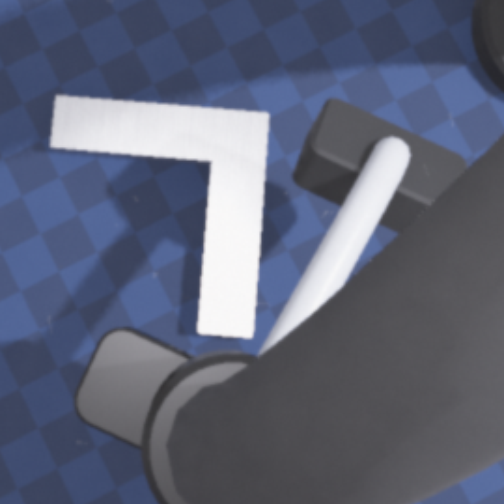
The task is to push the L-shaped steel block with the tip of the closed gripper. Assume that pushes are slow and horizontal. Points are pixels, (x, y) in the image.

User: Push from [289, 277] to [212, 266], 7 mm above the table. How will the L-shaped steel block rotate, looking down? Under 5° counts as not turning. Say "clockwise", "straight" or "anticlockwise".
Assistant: clockwise

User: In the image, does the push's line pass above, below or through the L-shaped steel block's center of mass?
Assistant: Below it
